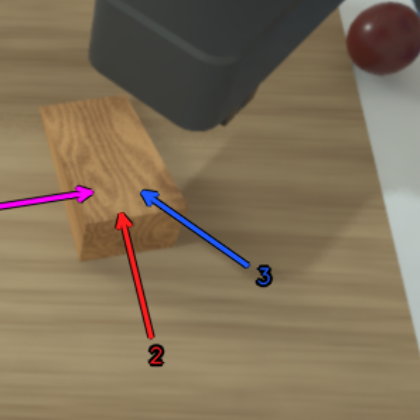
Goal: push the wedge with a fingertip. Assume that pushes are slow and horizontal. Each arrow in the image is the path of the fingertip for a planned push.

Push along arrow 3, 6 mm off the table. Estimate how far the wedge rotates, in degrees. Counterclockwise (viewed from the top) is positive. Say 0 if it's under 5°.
0
